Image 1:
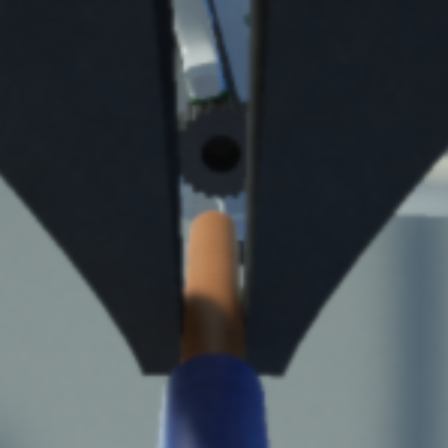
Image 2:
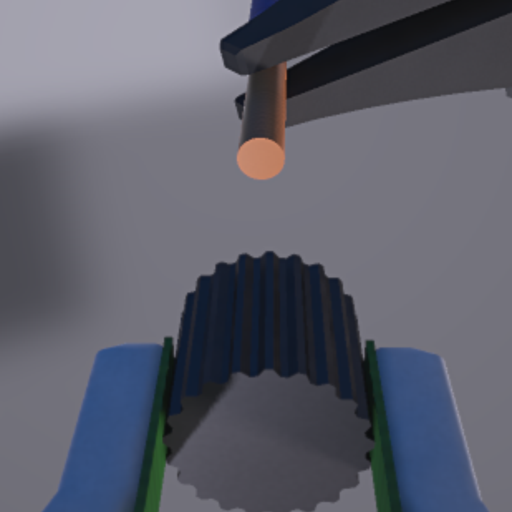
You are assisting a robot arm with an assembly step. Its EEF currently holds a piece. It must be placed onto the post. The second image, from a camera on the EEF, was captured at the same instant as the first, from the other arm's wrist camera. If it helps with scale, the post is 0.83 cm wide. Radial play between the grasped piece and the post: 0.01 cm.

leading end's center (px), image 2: (269, 321)
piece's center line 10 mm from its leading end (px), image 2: (268, 388)
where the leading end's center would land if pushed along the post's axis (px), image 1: (223, 216)

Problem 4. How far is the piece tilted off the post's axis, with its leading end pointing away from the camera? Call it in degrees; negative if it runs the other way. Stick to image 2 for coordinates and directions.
-1.3
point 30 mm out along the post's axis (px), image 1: (213, 185)
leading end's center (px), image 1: (221, 154)
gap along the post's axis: 43.0 mm
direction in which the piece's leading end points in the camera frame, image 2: [0.03, -0.43, 0.90]

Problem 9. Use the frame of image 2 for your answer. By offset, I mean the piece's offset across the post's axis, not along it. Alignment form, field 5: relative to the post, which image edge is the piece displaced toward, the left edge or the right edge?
Right edge

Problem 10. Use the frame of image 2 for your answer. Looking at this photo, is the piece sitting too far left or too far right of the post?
It's sitting too far right.
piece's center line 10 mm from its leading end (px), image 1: (219, 142)
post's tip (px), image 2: (260, 158)
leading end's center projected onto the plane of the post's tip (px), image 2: (276, 146)
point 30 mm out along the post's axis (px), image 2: (252, 268)

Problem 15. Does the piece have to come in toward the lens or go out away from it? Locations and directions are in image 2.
out

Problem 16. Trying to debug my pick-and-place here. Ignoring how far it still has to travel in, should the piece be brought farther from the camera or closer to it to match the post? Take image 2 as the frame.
Farther
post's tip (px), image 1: (213, 233)

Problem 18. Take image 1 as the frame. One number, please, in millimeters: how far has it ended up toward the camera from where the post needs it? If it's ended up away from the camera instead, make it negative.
+3.2 mm

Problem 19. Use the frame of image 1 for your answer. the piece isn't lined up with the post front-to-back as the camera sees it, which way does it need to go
back, away from the camera
